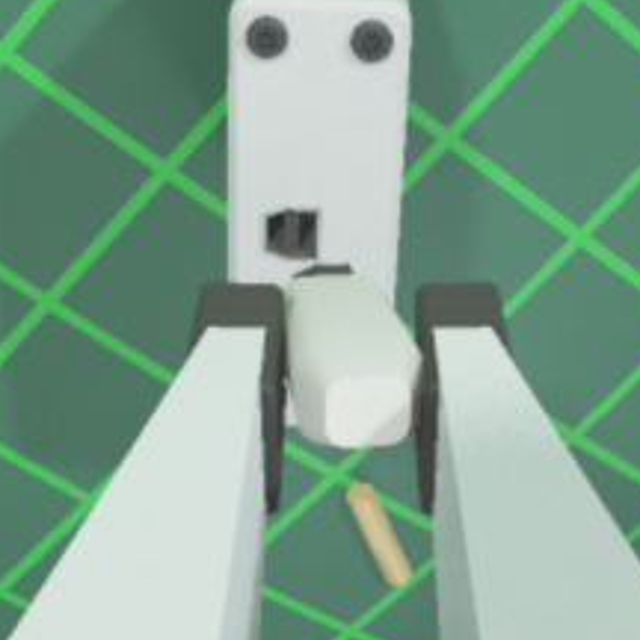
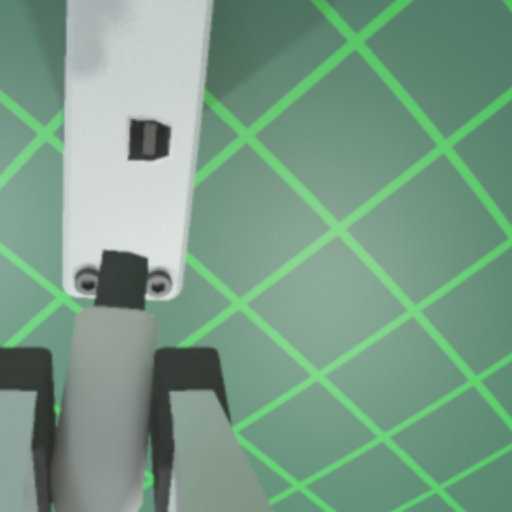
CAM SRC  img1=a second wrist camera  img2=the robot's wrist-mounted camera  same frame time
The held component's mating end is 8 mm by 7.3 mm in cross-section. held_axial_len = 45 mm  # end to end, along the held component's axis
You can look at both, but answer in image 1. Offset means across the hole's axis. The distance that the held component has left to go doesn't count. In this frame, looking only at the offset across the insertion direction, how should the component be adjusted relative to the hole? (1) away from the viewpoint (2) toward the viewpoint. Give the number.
1
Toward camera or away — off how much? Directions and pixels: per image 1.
9.0 mm toward the camera.
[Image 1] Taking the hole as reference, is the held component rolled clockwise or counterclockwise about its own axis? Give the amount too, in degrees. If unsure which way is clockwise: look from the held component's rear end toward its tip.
counterclockwise, 2.2°
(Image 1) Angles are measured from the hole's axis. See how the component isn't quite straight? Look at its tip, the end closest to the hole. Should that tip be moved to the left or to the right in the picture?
Right
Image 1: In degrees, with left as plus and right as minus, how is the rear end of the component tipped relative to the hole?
-5.6°
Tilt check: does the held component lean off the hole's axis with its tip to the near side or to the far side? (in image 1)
far side
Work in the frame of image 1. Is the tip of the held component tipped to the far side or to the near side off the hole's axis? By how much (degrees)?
far side, 18.5°
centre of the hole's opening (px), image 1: (290, 234)
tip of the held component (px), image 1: (320, 294)
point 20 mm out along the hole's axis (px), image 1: (284, 306)
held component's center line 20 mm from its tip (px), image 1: (338, 338)
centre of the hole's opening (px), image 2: (149, 140)
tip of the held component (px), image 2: (125, 266)
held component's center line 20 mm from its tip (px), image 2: (111, 373)
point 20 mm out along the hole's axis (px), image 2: (156, 188)
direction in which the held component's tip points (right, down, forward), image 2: [0.12, -0.81, 0.57]
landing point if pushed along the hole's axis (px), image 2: (121, 181)
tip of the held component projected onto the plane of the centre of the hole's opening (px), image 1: (324, 184)
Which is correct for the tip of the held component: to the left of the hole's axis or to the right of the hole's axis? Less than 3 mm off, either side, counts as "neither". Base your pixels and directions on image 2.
left
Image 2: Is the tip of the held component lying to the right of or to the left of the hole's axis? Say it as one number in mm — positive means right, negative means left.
-6.1
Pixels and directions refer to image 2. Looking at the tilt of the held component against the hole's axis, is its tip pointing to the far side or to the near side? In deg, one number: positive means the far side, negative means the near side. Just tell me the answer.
-17.4
